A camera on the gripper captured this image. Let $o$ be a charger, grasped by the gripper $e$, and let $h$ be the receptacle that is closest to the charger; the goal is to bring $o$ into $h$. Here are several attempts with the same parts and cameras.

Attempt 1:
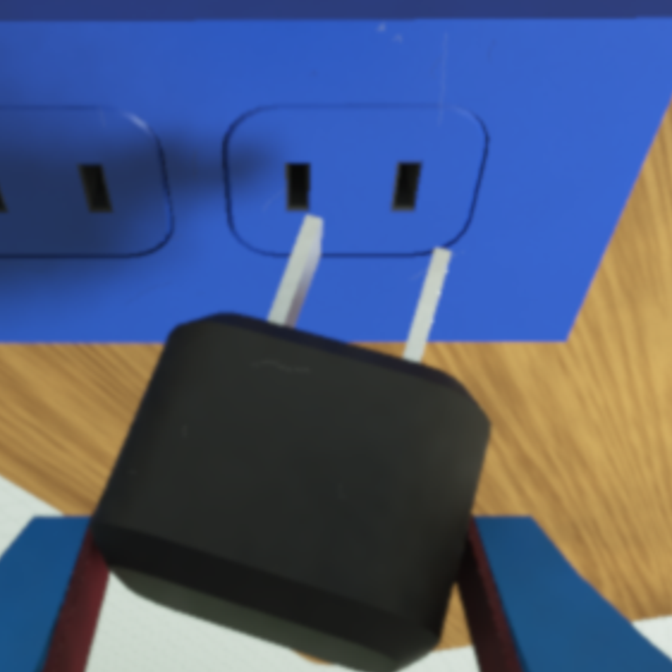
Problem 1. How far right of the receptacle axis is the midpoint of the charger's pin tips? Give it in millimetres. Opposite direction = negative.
+2.2
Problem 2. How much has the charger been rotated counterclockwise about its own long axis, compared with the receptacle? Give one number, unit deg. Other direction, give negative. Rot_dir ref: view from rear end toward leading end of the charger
-0.3
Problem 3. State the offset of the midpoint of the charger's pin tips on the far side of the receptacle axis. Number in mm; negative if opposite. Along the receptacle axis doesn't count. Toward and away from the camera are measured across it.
-8.0
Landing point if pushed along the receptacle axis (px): (366, 132)

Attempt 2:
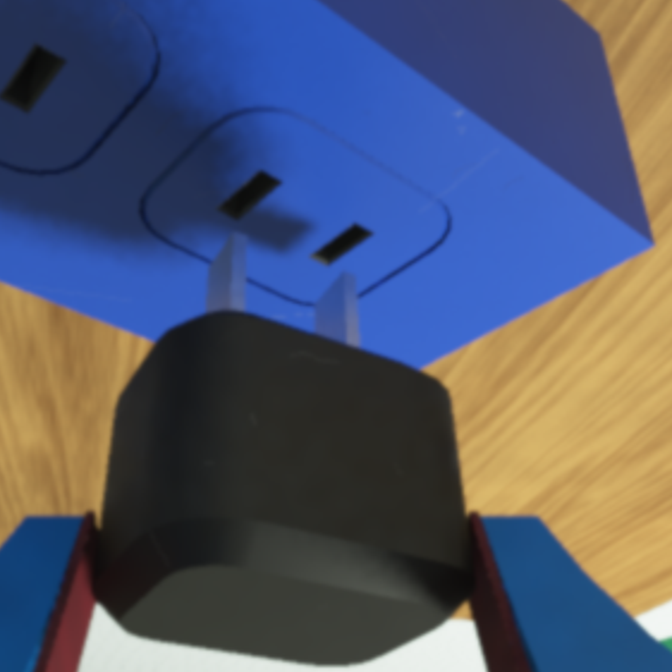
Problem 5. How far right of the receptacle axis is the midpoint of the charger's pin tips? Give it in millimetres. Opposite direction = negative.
-1.5
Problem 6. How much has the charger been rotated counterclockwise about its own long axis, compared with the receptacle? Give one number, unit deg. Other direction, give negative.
+11.3
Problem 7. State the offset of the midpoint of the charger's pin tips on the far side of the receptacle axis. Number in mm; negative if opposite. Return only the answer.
+2.0
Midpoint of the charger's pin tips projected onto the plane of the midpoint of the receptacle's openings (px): (282, 233)

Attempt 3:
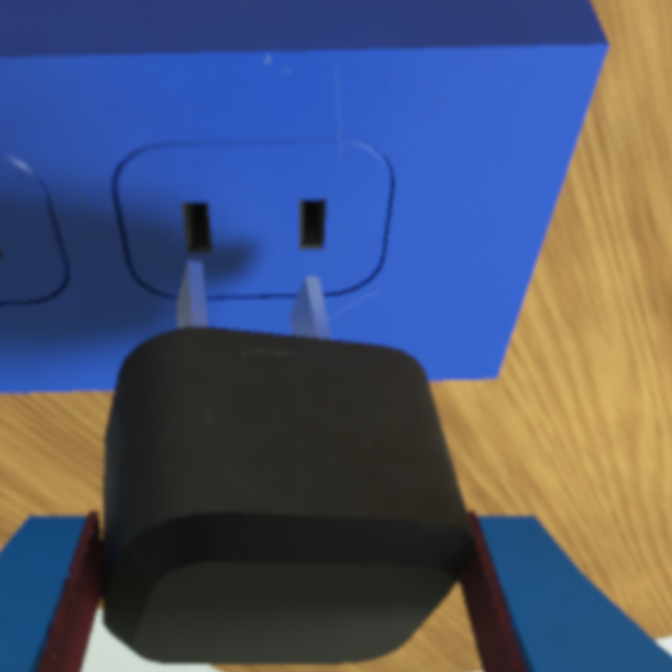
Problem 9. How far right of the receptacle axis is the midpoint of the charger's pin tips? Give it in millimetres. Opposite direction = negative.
-1.0
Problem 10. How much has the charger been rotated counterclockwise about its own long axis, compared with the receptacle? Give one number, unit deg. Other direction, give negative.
-16.1
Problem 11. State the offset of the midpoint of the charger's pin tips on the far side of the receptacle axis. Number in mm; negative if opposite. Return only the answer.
+2.0
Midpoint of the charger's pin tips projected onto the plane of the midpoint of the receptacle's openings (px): (246, 240)

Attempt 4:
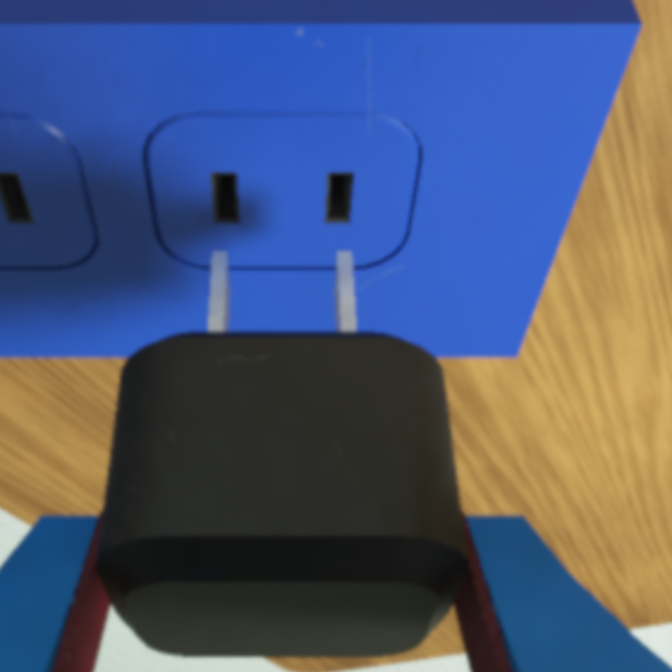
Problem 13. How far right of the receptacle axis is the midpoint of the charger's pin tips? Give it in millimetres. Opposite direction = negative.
0.0
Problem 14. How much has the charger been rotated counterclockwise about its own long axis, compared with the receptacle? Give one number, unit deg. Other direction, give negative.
0.0
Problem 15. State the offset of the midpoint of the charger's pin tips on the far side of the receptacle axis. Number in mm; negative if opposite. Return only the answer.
0.0
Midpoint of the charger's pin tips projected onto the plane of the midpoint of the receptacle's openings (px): (282, 198)

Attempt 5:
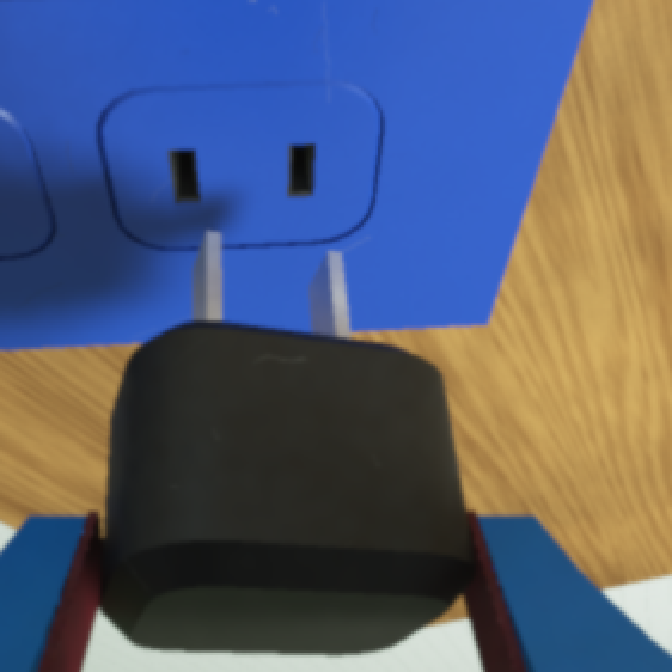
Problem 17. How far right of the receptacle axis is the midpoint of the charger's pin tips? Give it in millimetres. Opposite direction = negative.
+1.9
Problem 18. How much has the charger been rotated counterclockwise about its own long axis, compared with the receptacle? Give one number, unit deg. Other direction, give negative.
-17.1
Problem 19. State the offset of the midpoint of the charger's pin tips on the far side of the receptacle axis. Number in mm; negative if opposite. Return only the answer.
+1.3
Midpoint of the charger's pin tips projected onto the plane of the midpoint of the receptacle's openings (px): (260, 182)

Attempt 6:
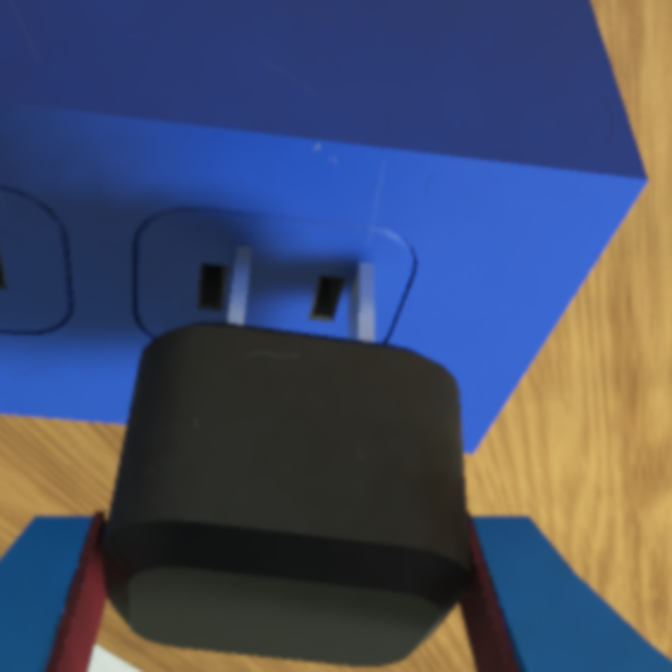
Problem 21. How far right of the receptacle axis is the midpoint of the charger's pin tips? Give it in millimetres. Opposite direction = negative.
+3.5
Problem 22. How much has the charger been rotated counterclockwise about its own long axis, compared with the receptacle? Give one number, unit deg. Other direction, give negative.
+0.5
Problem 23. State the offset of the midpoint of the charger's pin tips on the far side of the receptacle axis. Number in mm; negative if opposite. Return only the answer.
-4.1
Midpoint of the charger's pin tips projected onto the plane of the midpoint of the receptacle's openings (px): (302, 269)

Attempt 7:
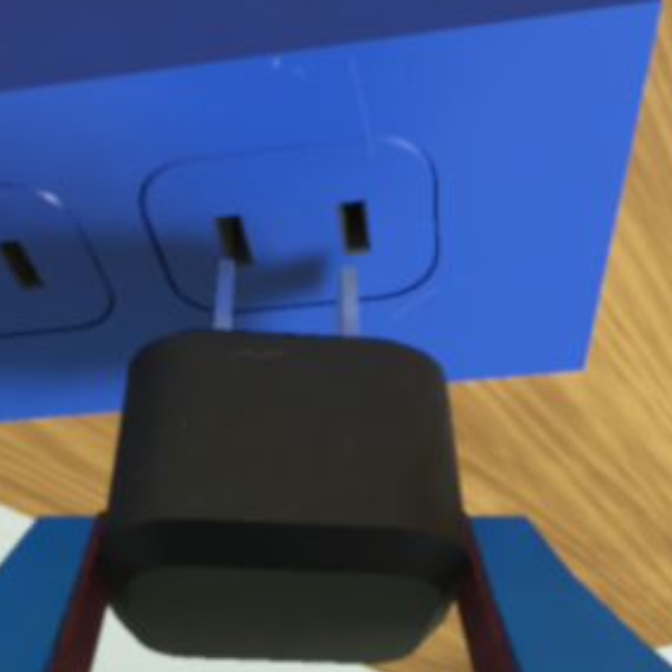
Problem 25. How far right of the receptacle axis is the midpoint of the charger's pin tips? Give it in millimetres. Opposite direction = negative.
-0.8
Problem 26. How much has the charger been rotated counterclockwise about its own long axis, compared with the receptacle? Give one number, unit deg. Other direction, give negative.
-12.7
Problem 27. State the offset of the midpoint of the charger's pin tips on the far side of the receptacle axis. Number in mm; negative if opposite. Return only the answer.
+4.4
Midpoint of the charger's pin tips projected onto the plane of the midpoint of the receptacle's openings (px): (286, 263)

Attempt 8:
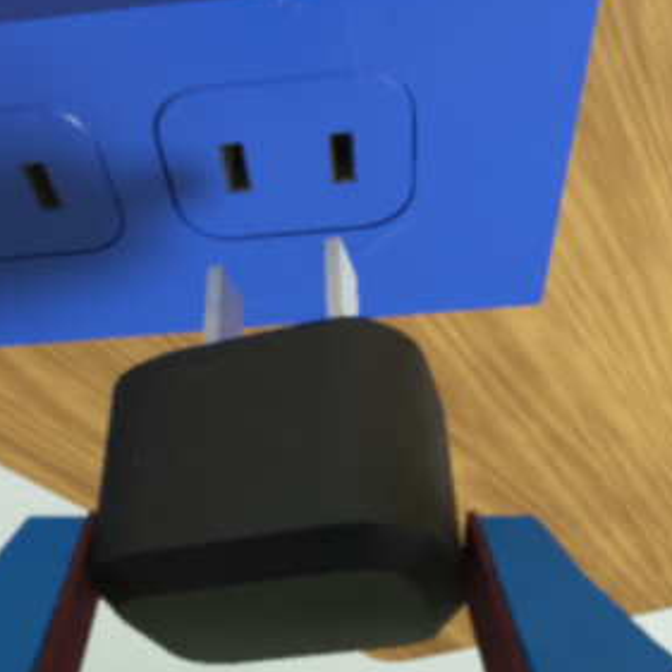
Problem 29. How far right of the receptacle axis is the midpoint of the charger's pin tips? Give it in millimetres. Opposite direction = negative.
-0.8
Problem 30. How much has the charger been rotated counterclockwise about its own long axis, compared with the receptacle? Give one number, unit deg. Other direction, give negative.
+12.4
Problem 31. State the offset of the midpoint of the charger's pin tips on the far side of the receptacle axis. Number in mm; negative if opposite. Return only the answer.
-1.4
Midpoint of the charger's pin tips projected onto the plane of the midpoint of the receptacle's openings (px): (281, 154)
